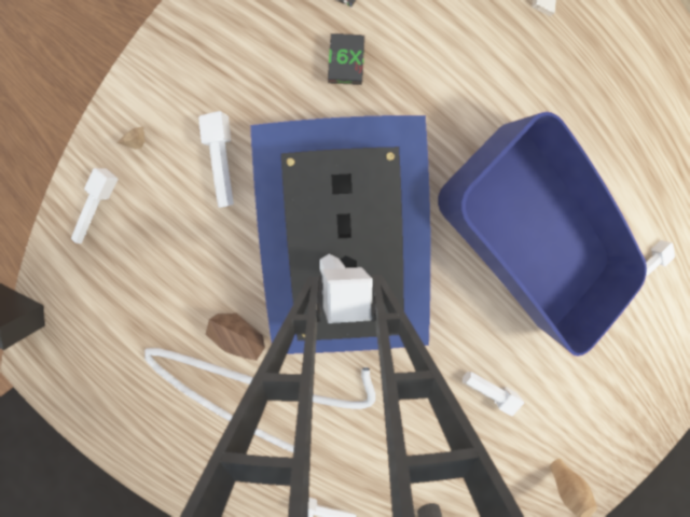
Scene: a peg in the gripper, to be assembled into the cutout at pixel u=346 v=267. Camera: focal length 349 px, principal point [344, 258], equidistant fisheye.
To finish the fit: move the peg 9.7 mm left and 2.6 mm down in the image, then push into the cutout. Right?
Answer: Not yet. That move goes the wrong way. Tilt the peg's back end 8 degrees left, pivoting on its leading end. Turn it 3 degrees counterclockwise, as seen from its back end. Shift the peg 9.7 mm right and 2.6 mm down in the image. Then push it straight in.
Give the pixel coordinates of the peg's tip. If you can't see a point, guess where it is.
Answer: [329, 264]
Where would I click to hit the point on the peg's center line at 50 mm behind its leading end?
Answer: [343, 289]
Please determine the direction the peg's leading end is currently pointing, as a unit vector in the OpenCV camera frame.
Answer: [-0.16, -0.19, 0.97]
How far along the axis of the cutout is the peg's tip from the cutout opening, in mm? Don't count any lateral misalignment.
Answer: Hard to tell from nearly end-on: probably 0 to 17 mm. A look from the side would settle it.
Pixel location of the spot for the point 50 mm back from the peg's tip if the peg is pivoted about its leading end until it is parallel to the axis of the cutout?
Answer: [326, 291]
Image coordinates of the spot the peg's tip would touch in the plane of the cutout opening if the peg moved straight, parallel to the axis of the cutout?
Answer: [329, 262]
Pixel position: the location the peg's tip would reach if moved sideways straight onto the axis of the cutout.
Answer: [346, 269]
